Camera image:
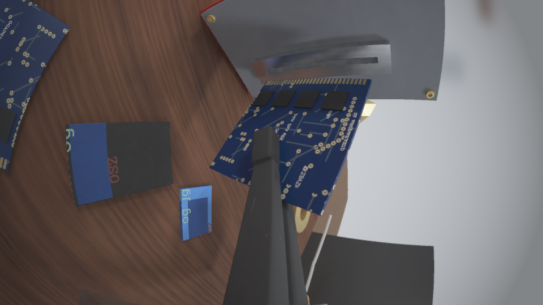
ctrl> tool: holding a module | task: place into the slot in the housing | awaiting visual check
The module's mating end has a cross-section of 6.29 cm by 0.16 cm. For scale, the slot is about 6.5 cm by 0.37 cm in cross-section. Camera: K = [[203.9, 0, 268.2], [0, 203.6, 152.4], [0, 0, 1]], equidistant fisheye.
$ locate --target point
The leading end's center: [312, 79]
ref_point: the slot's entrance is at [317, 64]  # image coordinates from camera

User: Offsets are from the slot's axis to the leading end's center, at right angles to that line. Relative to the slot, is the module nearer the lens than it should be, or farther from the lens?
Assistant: Farther

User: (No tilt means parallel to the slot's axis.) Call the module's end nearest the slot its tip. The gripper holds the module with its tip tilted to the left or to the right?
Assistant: The tip is tilted to the right.

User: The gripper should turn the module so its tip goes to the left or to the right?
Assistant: So the tip goes to the left.

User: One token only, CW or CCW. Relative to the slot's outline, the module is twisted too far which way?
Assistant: CCW

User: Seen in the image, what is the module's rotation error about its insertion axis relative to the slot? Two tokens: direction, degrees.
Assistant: anticlockwise 5

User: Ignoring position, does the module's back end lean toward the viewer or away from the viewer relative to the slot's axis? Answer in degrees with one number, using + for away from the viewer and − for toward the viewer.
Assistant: 10

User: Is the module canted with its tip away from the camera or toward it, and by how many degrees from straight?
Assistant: Tip toward the camera, 10°
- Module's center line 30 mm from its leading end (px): [286, 124]
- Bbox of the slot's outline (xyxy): [264, 57, 378, 74]
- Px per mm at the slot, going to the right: 1.9
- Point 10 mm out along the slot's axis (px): [314, 75]

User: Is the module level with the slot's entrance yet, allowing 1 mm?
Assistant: No
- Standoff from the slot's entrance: 10.0 mm
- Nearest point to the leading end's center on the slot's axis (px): [314, 74]
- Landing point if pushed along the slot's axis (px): [315, 69]
